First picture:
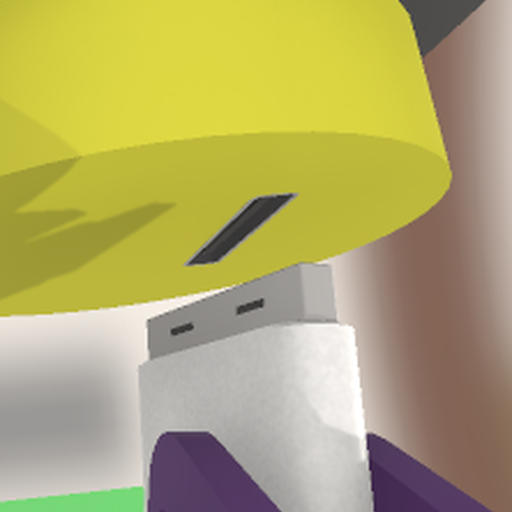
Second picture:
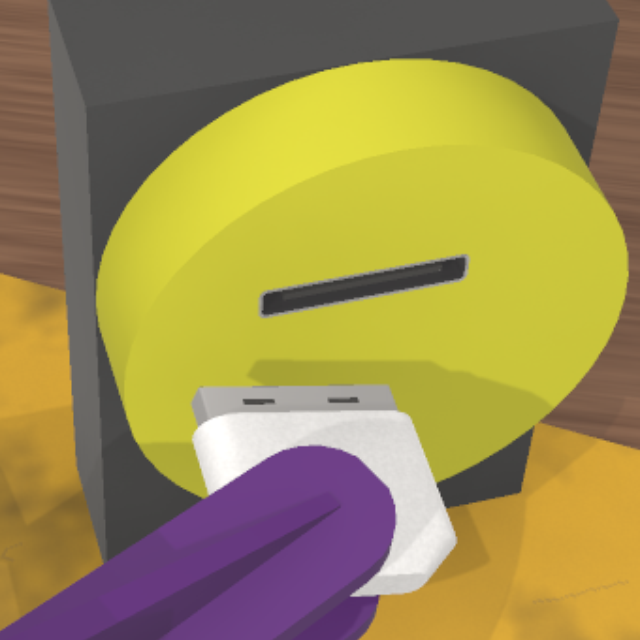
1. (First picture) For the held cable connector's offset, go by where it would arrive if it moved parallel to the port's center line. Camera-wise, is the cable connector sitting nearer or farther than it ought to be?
nearer
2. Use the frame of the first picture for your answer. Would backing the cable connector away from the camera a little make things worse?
No
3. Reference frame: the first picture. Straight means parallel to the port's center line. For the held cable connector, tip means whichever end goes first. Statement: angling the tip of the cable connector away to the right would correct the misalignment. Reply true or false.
false
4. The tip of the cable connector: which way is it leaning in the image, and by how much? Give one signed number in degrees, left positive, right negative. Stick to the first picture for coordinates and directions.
-5.9°
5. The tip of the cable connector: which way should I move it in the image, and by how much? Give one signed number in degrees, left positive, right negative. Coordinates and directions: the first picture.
5.9°
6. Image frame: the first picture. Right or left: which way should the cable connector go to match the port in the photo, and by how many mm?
Right, 2.4 mm
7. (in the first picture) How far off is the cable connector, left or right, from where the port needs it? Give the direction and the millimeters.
2.4 mm left
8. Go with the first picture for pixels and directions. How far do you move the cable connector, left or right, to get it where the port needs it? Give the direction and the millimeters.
2.4 mm right
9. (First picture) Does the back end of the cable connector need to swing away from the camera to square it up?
Yes
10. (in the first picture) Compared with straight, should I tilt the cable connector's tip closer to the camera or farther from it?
Closer to the camera.
